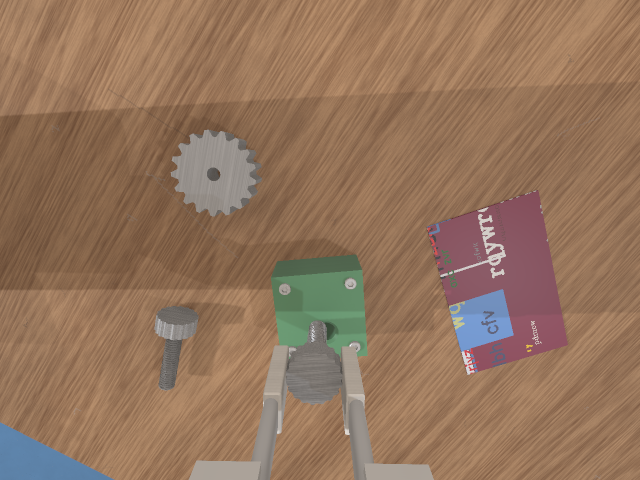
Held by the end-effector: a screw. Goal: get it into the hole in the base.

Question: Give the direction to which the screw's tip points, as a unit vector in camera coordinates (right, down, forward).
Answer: [0.03, -0.18, 0.98]
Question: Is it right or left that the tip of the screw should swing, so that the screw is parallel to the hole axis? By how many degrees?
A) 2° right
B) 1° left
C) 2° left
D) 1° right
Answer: C
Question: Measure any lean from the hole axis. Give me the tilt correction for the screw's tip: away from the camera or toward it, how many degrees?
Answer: Toward the camera, 4°
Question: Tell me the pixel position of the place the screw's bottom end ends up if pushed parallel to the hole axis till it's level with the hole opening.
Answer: (317, 327)
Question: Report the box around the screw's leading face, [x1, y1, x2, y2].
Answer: [309, 320, 326, 336]
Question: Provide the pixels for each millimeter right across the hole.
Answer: 2.2
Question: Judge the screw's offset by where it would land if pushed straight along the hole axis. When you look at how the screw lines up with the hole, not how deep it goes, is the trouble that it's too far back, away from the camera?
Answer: No
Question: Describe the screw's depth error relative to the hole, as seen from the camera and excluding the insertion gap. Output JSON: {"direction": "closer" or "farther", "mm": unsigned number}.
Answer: {"direction": "closer", "mm": 2.6}
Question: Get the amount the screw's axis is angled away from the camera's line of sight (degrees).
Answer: 24
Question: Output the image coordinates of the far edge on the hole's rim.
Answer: (326, 341)
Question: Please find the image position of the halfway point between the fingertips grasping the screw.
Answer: (314, 362)
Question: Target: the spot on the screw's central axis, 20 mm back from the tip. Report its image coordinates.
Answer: (316, 349)
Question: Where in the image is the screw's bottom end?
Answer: (317, 328)
